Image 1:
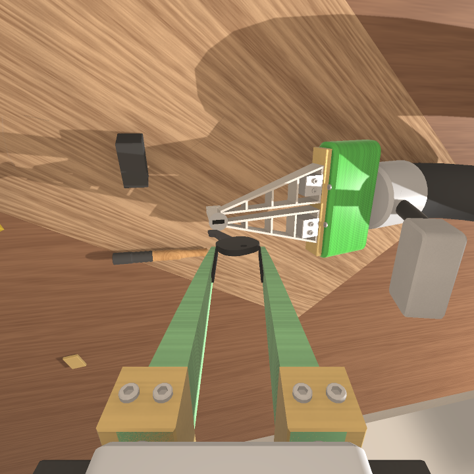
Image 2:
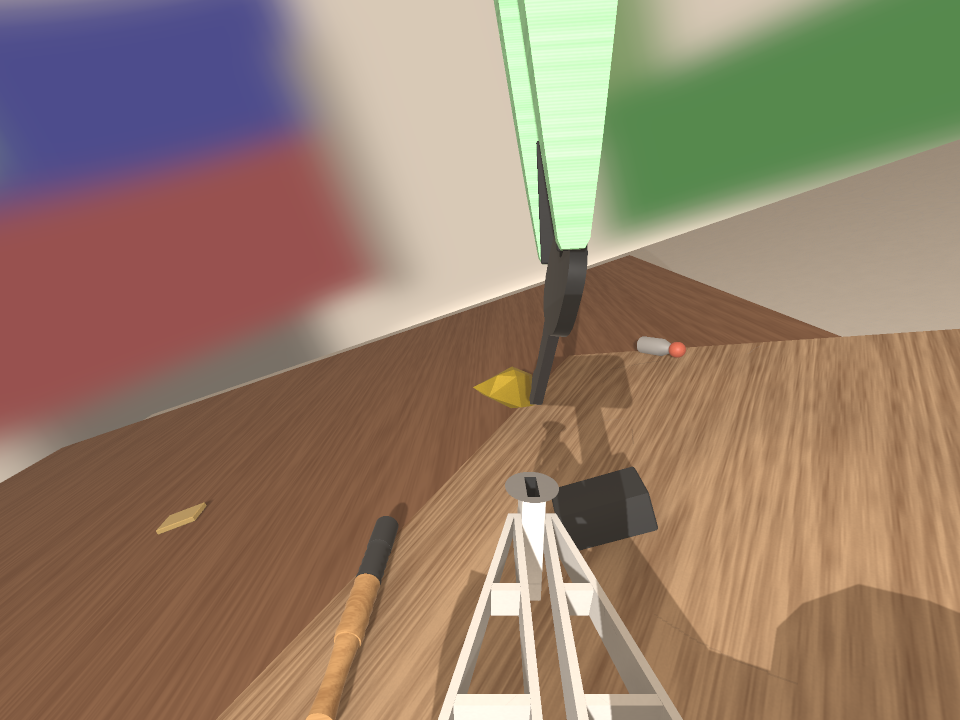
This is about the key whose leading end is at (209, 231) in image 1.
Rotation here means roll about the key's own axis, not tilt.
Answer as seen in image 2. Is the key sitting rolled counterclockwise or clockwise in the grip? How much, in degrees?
Counterclockwise, 3 degrees

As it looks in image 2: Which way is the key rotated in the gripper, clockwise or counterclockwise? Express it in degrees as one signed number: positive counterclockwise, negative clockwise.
3
